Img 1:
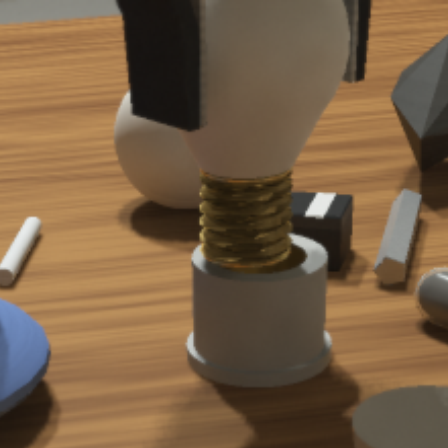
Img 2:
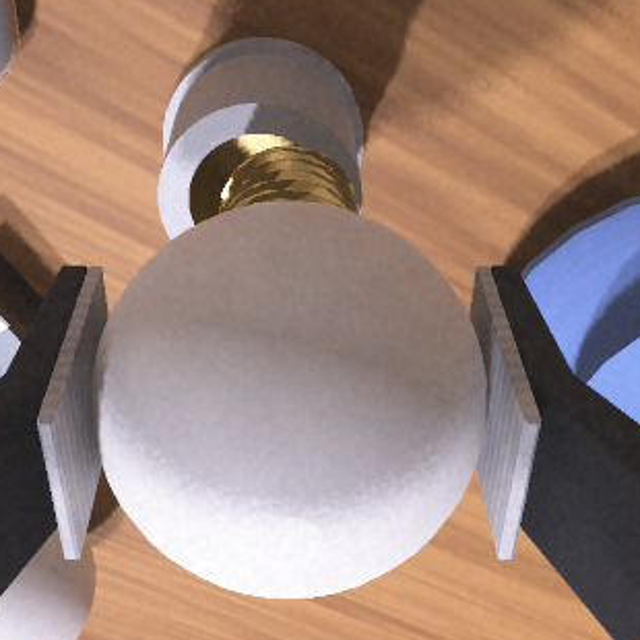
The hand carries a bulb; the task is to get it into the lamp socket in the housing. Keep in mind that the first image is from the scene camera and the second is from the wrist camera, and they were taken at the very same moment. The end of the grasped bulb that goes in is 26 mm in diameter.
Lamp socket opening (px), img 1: [259, 255]
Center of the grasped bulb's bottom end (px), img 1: [245, 252]
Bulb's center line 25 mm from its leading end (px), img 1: [246, 166]
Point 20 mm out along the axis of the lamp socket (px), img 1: [259, 187]
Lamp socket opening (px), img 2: [260, 202]
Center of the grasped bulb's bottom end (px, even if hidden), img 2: [289, 207]
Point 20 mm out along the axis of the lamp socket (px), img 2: [257, 254]
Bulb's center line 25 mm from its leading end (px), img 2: [289, 276]
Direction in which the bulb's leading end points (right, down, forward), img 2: [0.00, -0.59, 0.81]
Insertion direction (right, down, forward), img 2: [0.00, -0.59, 0.81]
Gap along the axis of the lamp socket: 2 mm
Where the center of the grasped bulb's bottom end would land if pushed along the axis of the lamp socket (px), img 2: [289, 201]
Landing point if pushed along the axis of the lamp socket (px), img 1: [245, 260]
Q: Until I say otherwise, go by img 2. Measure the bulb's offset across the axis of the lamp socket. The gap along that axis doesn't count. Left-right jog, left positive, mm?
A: 5 mm
